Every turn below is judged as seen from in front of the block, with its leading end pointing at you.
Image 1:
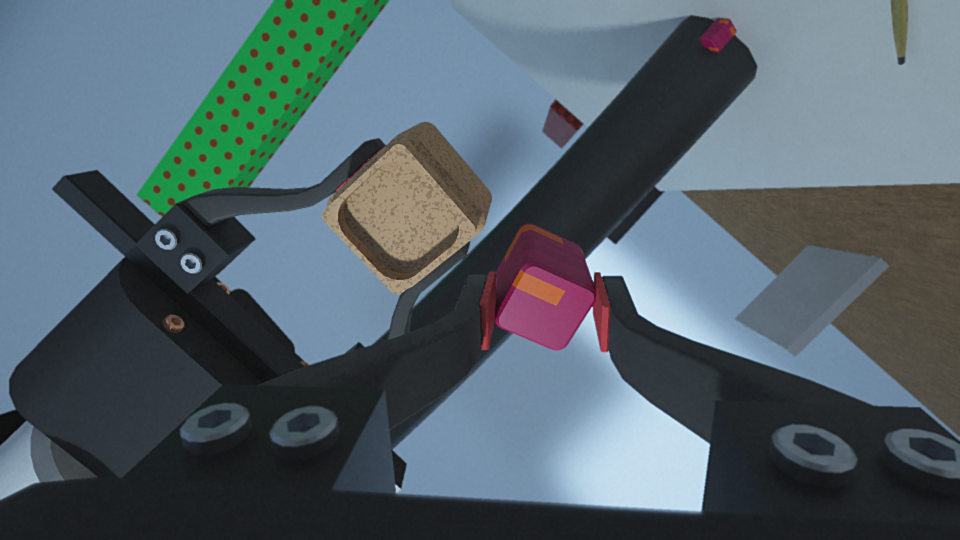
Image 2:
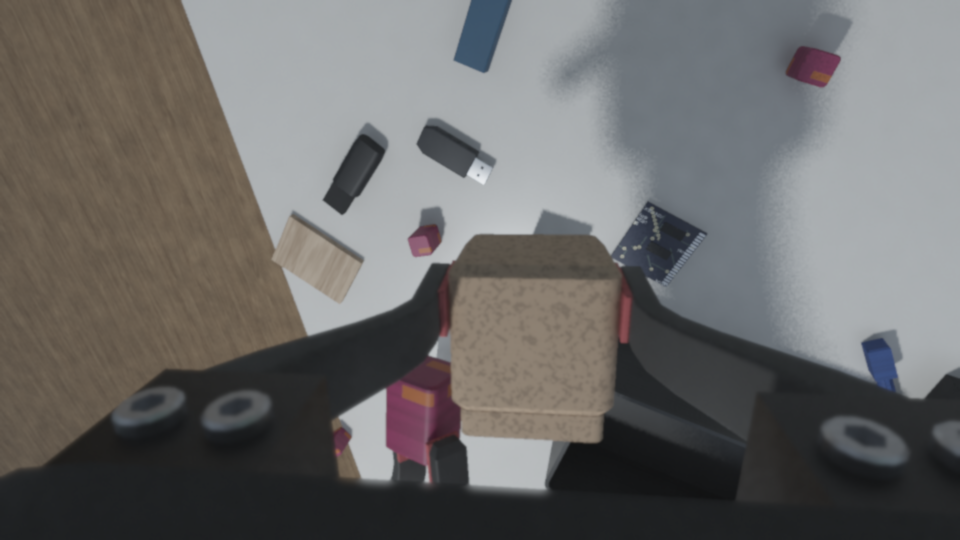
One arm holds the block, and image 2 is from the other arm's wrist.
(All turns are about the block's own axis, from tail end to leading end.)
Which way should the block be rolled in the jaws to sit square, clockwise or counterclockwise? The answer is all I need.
clockwise
